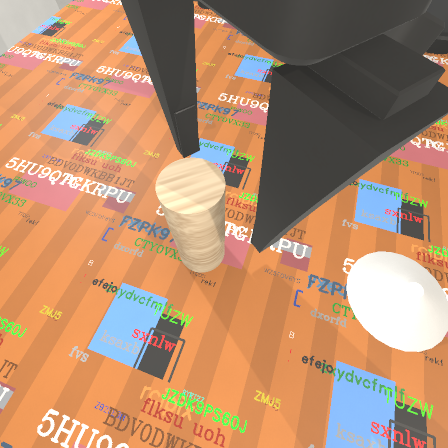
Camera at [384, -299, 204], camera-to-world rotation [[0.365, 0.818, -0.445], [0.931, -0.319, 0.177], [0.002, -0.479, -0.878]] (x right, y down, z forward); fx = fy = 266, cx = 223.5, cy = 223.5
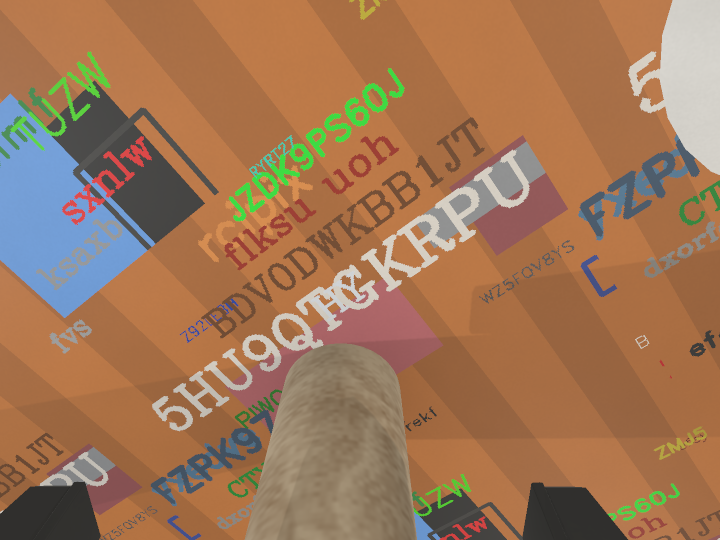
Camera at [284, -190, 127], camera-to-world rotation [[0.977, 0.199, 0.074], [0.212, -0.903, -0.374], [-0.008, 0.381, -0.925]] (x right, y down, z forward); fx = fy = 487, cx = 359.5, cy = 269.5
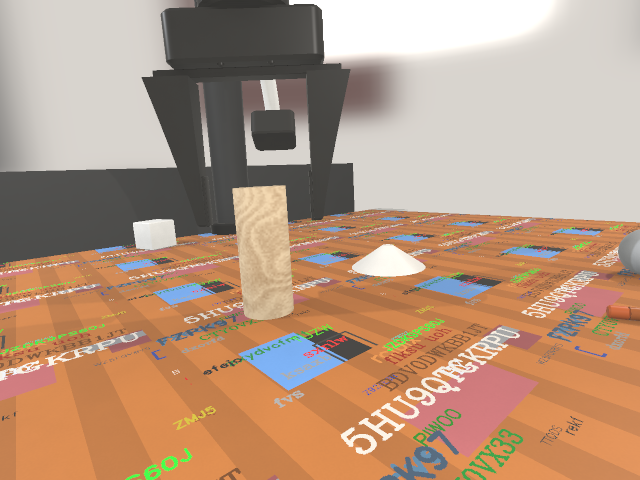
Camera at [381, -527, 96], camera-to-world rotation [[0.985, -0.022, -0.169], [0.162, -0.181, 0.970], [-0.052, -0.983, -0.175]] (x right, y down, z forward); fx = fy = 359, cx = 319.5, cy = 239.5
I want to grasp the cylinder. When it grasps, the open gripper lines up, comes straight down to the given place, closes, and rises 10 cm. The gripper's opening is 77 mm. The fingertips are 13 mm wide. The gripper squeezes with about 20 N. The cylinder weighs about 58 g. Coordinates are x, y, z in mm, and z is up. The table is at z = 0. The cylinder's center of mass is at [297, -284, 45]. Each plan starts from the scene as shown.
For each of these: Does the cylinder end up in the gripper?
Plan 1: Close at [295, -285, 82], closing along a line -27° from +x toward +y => Yes
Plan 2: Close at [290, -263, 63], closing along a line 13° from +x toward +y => No
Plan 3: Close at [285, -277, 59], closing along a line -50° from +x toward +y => Yes
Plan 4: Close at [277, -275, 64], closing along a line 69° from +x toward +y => No
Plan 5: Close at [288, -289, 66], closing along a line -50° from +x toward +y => Yes
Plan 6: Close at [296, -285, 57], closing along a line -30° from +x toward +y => Yes
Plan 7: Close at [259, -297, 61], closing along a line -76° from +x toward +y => No
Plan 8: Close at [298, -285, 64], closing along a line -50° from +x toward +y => Yes
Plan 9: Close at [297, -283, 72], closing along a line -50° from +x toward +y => Yes
